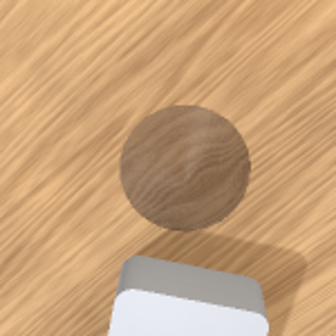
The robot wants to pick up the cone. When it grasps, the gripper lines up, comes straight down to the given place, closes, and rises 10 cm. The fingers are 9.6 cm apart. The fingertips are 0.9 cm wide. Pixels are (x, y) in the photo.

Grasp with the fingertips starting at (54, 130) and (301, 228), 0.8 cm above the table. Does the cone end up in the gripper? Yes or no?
No
